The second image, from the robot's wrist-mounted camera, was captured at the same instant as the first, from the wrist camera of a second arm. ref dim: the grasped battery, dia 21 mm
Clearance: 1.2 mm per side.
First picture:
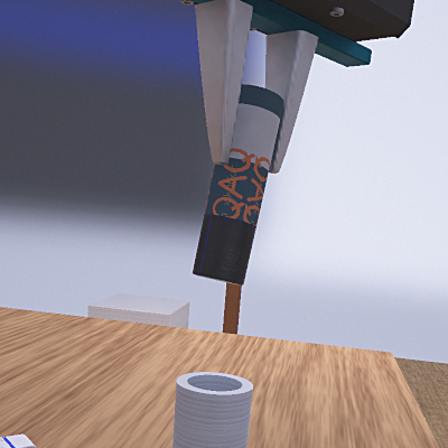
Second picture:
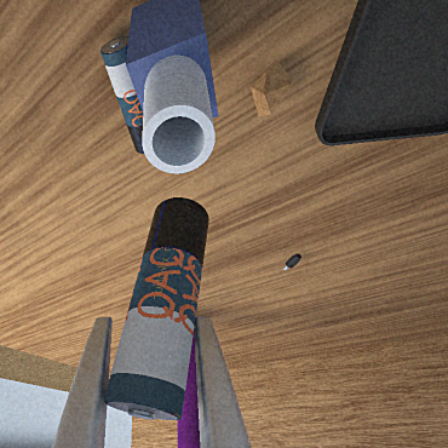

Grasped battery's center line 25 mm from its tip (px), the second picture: (170, 271)
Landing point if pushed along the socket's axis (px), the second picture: (177, 149)
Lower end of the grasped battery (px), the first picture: (217, 280)
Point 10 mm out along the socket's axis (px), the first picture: (216, 359)
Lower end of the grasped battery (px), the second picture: (181, 218)
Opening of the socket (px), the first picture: (214, 382)
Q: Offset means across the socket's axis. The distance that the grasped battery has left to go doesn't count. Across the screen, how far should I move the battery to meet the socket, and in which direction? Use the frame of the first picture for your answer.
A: 2.1 mm to the right
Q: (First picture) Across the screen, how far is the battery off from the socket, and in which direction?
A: 2.1 mm to the left
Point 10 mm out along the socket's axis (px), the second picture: (179, 157)
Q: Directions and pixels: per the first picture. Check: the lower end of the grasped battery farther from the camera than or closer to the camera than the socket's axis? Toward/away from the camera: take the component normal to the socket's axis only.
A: Farther
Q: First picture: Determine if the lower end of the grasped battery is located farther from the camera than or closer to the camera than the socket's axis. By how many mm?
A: 2.2 mm farther
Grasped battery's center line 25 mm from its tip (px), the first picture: (231, 216)
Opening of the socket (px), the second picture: (178, 143)
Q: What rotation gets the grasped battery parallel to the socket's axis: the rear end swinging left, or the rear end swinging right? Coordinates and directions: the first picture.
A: Left
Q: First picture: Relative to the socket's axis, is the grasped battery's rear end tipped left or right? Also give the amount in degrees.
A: 7.7 degrees right
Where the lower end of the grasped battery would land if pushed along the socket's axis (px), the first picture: (210, 380)
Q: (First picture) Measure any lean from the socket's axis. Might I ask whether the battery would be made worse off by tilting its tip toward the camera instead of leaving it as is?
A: Yes
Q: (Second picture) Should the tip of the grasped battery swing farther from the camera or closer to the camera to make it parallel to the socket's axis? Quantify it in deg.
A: 1.4 degrees closer
